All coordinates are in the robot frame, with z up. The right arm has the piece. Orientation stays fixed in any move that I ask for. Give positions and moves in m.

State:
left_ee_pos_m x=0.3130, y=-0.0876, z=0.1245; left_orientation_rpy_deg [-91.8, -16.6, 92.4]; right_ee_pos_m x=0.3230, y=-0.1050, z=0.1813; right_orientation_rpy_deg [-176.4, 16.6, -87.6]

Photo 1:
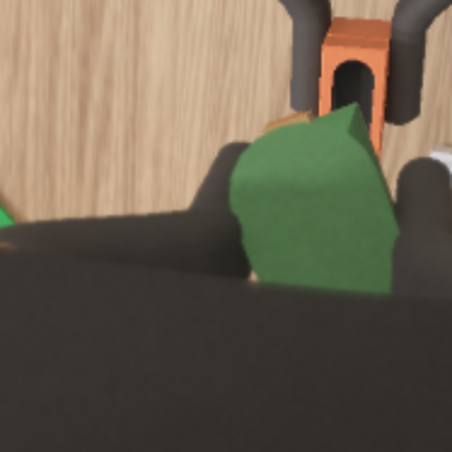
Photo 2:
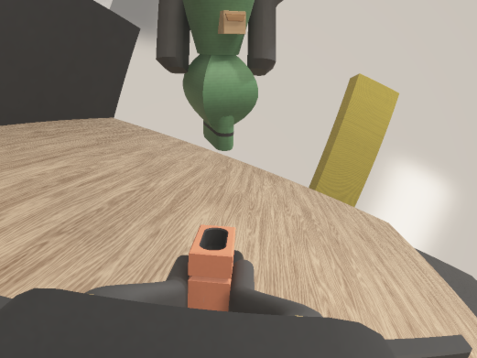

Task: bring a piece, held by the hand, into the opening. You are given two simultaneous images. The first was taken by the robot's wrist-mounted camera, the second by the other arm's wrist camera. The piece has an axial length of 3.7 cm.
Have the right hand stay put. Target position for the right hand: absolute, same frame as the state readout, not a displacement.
x=0.3230, y=-0.1050, z=0.1813
